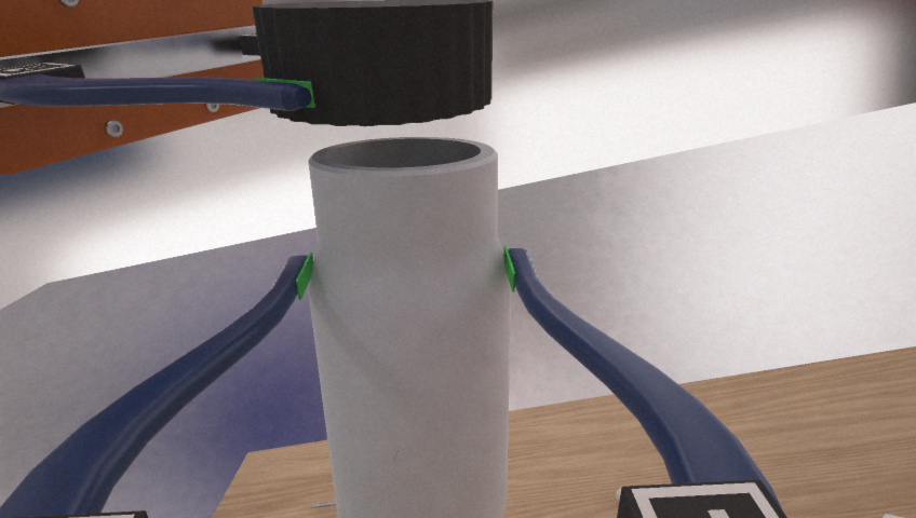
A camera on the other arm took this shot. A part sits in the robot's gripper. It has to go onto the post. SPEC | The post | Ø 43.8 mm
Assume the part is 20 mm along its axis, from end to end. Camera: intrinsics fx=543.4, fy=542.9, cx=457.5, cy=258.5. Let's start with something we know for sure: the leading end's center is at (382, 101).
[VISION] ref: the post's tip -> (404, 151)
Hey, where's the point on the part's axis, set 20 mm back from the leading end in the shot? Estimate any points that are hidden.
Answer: (375, 5)
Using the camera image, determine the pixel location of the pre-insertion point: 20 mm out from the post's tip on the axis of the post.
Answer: (399, 60)
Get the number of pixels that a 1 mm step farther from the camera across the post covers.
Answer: 0.8
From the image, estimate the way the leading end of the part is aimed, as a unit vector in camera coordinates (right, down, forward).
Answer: [0.02, 0.89, 0.45]
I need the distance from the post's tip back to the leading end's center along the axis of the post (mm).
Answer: 11.1 mm
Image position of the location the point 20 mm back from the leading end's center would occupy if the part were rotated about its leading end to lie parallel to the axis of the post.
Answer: (376, 5)
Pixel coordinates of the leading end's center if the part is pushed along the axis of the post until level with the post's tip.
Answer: (386, 149)
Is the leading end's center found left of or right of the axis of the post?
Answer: left
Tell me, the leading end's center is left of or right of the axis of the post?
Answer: left
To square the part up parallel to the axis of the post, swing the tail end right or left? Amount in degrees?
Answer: right, 1°
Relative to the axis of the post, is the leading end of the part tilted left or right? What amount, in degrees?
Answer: right, 1°
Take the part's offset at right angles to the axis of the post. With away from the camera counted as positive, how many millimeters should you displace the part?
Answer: -2.9 mm
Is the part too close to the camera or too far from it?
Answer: Too far
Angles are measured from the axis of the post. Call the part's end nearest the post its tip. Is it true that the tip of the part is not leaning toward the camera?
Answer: Yes
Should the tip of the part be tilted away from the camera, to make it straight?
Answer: No
